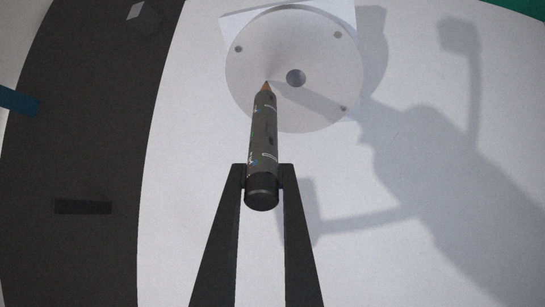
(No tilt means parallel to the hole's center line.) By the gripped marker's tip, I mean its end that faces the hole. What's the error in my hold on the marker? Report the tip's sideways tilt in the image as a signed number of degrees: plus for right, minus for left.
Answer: -6°
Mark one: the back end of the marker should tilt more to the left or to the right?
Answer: left
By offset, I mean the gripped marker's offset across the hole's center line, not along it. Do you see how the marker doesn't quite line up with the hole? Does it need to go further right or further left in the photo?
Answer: It needs to go further right.
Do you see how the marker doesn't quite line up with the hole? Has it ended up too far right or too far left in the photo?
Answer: It's ended up too far left.
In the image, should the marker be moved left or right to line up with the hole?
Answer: Right
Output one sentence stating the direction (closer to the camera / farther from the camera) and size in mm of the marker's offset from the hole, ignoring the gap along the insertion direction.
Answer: The marker is 7.8 mm farther from the camera.
